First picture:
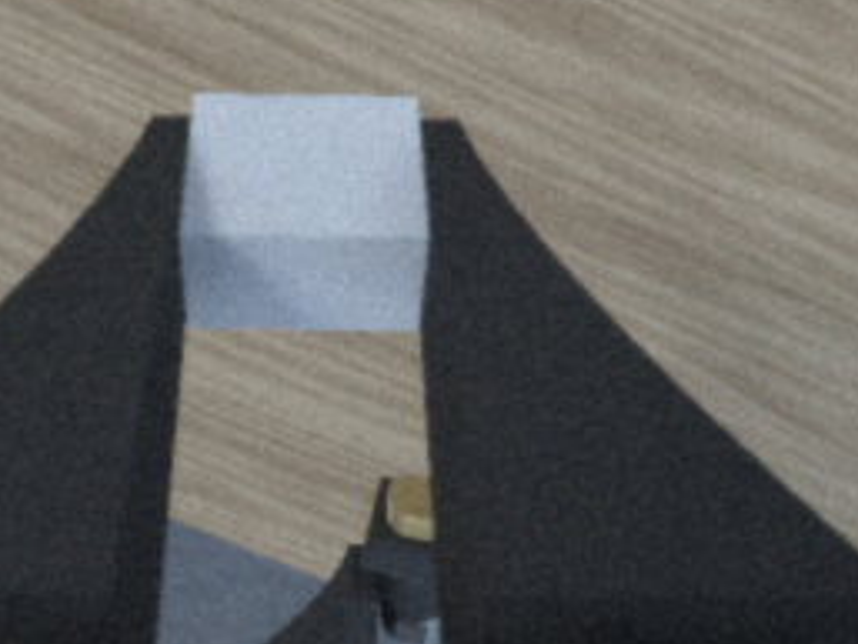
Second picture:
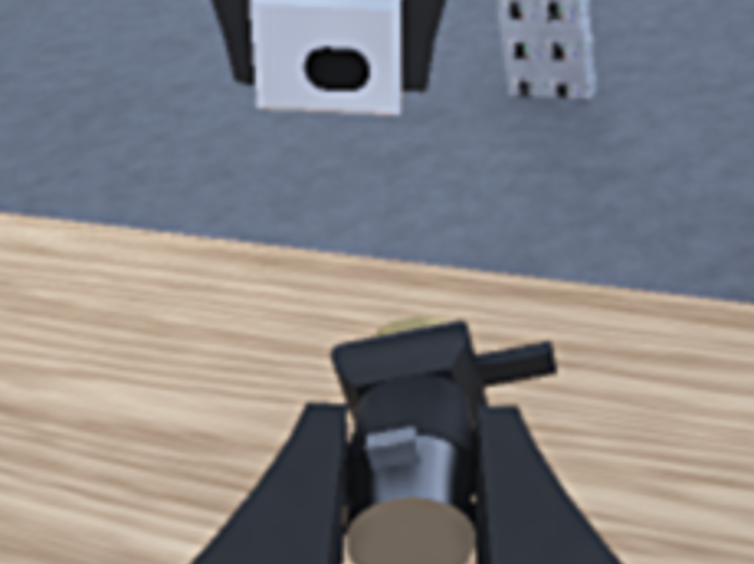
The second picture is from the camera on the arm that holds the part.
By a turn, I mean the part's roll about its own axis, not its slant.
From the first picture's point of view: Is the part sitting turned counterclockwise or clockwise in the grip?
Clockwise

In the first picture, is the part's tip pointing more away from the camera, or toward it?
Toward
